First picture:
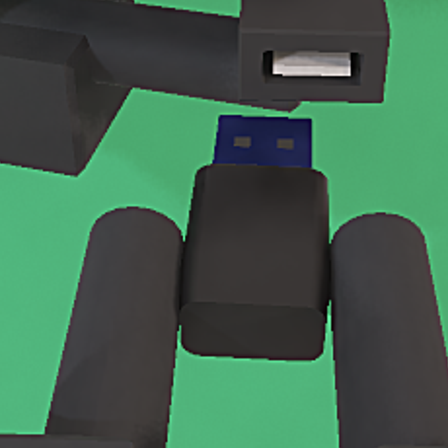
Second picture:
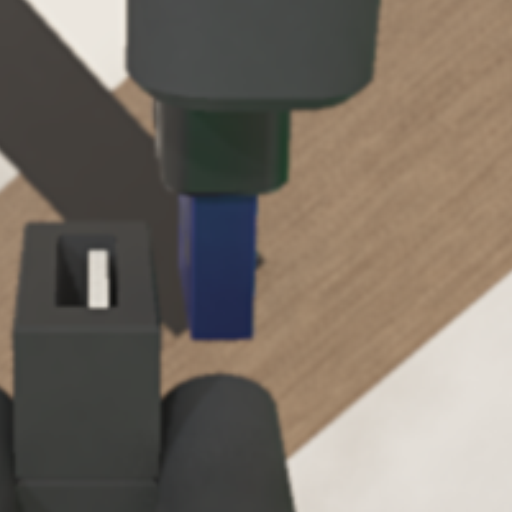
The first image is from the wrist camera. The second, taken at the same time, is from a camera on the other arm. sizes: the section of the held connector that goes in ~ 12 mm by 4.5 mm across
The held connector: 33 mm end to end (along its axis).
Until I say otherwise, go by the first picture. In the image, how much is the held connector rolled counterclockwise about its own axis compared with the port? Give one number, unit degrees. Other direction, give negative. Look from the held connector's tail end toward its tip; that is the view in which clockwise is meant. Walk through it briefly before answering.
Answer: Across its tip, its midline runs from [219, 127] to [311, 131]
Matched to the port, that would run from [219, 127] to [311, 131]
So it's rolled about 0°
Answer: 0

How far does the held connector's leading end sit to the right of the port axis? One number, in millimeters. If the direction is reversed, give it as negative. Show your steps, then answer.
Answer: Tip at [265, 129], port at [312, 68]
Gap along the axis ≈ 0.3 mm
Pushed straight in, it lands at [265, 127]
Its miss has a component of 48.1 px left
Scale that way ≈ 7.89 px/mm
Offset = 48.1 / 7.89 = 6.1 mm
Answer: -6.1

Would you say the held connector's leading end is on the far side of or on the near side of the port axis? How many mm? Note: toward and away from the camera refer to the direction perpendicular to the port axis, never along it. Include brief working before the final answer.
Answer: The first picture: tip at [265, 129], port at [312, 68]
The second picture: tip at [214, 299], port at [87, 268]
Let g be the gap along the axis, d the offset away from the first picture's camera, and s the offset to the right in the first picture
s ≈ -6.1 mm
In the first picture it looks 7.5 mm out along the axis: 0.58 g + 0.82 d + 0.04 s = 7.5
In the second picture it looks -2.3 mm out along the axis: 0.89 g + 0.02 d + 0.46 s = -2.3
Solving: g = 0.4 mm, d = 9.2 mm
Answer: 9.2 mm to the far side

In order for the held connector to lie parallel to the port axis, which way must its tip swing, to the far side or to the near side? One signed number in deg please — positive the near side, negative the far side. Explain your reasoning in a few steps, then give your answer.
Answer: Tip at [265, 129]
30 mm back along its center line: [253, 310]
If it were straight, that would be at [261, 315]
The difference has a component of 5.1 px to the near side
At about 6.68 px/mm, that's 5.1 / 6.68 = 0.8 mm
Its tail end leans asin(0.8 / 30) = 2° that way, so its tip points to the far side
Answer: 2

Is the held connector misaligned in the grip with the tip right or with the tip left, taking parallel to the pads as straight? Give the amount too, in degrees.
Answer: 2 degrees right

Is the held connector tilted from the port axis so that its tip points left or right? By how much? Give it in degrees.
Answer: 1 degree right

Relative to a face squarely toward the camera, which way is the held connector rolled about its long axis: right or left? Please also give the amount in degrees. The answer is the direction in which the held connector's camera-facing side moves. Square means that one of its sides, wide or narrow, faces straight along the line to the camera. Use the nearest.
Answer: 2 degrees left
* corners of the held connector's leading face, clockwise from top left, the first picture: [218, 113], [312, 117], [310, 144], [219, 140]
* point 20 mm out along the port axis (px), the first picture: [318, 177]
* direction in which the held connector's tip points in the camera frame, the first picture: [0.06, -0.51, 0.86]
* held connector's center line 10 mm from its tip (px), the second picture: [216, 178]
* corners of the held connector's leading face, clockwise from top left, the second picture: [178, 262], [235, 260], [254, 342], [190, 344]
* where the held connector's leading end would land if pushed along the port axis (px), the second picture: [213, 304]
